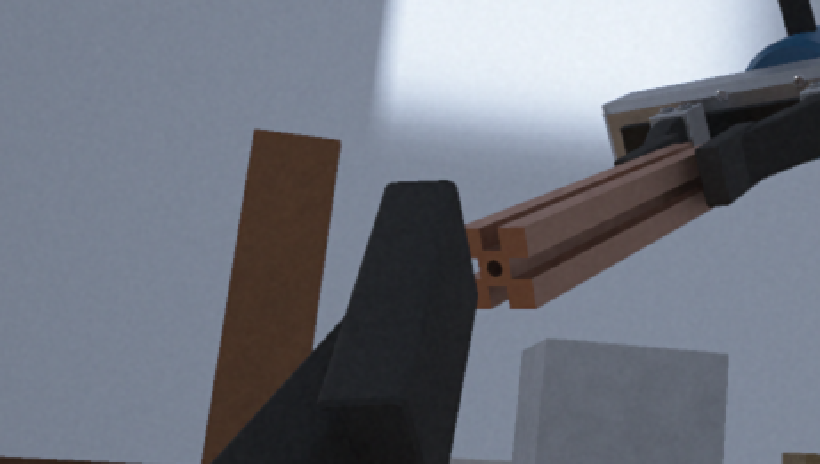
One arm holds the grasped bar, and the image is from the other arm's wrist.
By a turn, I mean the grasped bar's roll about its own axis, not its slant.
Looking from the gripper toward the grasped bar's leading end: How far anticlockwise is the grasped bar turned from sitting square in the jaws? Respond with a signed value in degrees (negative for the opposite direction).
+5
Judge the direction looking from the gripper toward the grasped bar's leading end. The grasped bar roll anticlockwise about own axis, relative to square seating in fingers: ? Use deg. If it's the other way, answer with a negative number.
+5
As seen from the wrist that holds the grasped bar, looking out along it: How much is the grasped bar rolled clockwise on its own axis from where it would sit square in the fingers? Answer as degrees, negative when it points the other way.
-5
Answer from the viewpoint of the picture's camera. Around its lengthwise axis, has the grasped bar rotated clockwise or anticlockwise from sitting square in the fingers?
Clockwise
